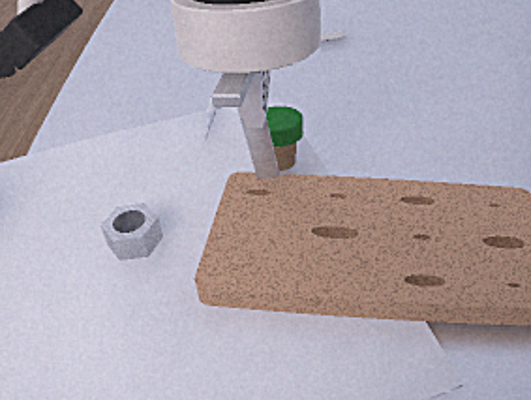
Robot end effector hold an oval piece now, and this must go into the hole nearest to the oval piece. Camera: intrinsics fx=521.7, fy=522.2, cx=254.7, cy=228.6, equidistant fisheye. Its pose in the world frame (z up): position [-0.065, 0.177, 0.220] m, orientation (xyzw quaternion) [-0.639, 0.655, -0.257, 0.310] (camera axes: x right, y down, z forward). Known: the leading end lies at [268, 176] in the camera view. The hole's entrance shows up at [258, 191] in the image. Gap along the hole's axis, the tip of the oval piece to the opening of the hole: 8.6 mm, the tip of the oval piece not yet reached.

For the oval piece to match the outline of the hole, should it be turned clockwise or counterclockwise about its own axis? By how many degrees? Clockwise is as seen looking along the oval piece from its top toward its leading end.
Unclear from this view: probably between 7 deg clockwise and 23 deg counterclockwise. I'd look again from closer, or from another side.

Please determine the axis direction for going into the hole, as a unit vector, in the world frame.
[0.00, 0.00, -1.00]

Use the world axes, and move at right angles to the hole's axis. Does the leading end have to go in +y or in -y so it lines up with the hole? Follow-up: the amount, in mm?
7 mm +y

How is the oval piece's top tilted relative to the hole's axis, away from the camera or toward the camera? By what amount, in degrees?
4 deg away

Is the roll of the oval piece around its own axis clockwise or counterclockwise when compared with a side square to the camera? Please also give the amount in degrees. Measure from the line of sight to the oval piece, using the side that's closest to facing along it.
Unclear from this view: probably between 24 deg clockwise and 5 deg counterclockwise. A closer look or another angle would help.

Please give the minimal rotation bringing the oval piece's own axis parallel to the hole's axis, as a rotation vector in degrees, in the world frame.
[9, -4, 0]

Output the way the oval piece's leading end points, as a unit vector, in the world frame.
[-0.07, -0.16, -0.99]

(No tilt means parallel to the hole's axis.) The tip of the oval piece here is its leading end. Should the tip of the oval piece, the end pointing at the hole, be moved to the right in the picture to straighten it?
No

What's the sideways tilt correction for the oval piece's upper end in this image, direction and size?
Right, 9°

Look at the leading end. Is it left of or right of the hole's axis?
right

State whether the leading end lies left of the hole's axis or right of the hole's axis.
right
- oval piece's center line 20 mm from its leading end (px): [261, 149]
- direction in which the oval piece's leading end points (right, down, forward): [0.23, 0.76, 0.61]
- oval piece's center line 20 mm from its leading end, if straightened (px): [266, 150]
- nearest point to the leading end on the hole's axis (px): [257, 181]
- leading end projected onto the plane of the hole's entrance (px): [269, 187]
